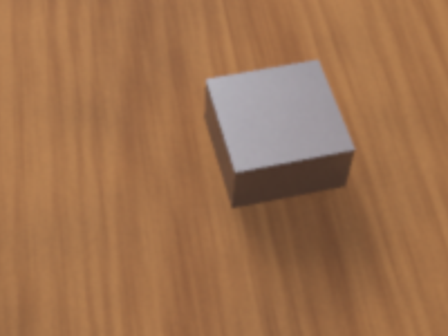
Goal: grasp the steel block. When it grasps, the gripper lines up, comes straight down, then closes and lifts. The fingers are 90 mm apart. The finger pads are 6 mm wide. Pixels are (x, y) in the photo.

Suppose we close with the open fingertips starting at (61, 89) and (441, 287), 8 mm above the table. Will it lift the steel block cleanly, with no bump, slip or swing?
No
